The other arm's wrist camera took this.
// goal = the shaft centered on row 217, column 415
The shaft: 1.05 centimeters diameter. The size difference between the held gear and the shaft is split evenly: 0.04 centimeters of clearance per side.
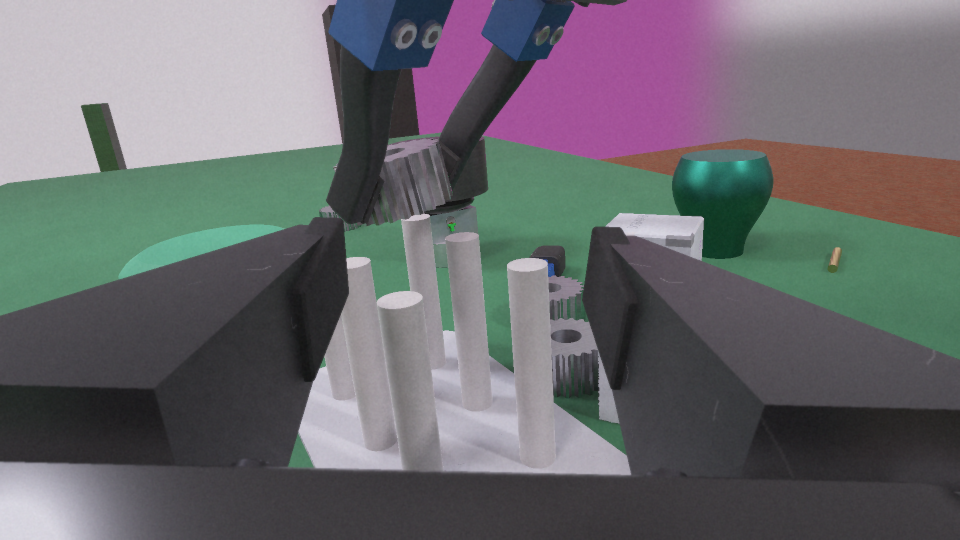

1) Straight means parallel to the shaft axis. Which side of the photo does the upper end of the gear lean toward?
The left.
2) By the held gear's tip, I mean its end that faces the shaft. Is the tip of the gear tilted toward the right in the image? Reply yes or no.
yes
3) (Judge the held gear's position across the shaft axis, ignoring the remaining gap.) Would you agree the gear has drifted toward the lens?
Yes
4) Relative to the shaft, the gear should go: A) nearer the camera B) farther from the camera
B
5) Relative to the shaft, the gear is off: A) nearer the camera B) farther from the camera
A
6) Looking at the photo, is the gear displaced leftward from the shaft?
Yes
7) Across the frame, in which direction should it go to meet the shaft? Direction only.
right
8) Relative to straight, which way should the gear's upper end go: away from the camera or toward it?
Its upper end should go away from the camera.
